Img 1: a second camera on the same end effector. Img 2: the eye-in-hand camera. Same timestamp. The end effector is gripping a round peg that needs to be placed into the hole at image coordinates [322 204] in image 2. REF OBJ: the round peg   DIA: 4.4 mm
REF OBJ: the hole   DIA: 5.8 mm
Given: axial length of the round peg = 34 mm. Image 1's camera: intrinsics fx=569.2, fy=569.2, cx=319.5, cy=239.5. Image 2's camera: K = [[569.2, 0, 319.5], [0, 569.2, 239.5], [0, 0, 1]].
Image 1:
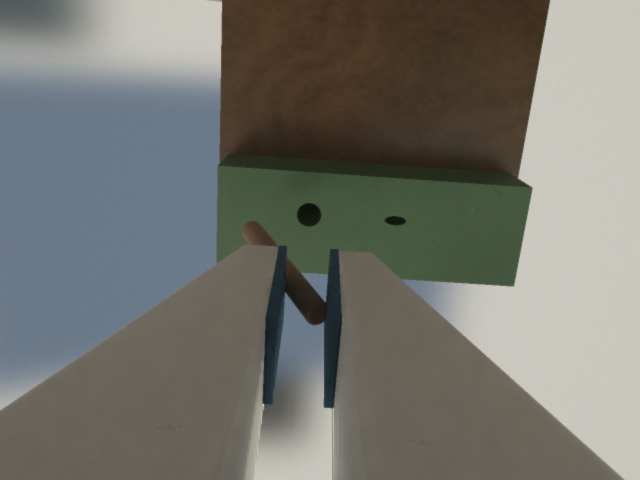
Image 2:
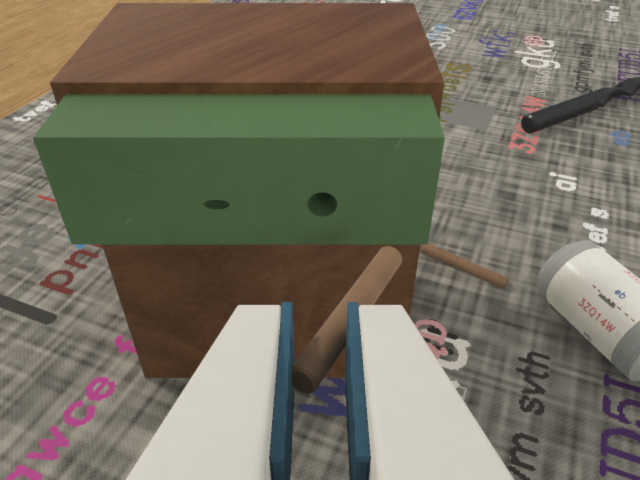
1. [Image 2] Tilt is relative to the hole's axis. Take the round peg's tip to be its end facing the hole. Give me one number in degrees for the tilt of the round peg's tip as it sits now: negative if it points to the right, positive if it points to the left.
-25°

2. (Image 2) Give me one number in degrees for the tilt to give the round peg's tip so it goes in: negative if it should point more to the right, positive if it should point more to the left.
+25°

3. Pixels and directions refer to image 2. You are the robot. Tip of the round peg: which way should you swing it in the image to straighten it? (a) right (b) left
b

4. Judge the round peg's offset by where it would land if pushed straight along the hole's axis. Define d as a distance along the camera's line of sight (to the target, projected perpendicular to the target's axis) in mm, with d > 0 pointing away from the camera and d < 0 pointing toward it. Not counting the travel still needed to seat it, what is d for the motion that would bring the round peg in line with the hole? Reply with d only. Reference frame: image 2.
-1.3

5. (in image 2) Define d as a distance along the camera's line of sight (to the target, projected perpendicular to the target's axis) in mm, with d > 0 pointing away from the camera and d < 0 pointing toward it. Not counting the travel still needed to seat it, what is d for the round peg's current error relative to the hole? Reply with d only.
1.3

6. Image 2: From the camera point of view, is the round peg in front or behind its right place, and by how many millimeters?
Behind, 1.3 mm

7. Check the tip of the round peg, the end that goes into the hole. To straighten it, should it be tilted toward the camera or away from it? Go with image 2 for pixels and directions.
Toward the camera

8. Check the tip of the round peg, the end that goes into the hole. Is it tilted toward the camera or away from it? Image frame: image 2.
Away from it

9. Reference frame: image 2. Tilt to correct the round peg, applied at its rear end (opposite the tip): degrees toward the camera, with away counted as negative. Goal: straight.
-12°

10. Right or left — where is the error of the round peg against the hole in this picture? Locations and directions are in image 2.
Right
